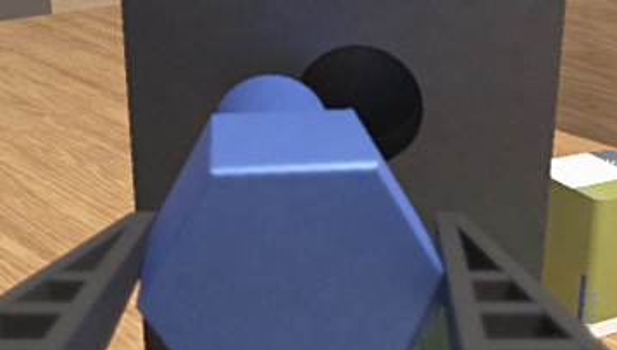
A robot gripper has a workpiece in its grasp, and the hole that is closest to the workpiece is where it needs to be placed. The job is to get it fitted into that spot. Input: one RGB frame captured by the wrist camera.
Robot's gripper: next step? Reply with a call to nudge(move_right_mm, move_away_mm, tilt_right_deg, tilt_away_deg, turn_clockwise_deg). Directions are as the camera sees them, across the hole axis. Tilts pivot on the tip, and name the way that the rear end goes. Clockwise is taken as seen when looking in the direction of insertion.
nudge(15.5, -6.1, -9, 5, 0)
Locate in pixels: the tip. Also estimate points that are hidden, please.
(270, 132)
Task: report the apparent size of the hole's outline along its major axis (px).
131 px
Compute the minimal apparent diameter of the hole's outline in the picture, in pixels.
125 px
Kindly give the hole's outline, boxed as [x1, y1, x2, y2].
[292, 45, 423, 170]
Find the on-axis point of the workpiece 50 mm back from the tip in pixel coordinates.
(285, 220)
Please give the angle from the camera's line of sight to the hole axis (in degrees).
17°
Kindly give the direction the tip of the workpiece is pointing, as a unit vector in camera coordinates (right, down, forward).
[-0.14, -0.31, 0.94]
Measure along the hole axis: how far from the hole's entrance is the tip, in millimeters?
11.1 mm
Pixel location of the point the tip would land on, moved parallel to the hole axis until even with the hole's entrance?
(277, 115)
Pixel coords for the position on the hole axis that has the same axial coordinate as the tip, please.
(355, 126)
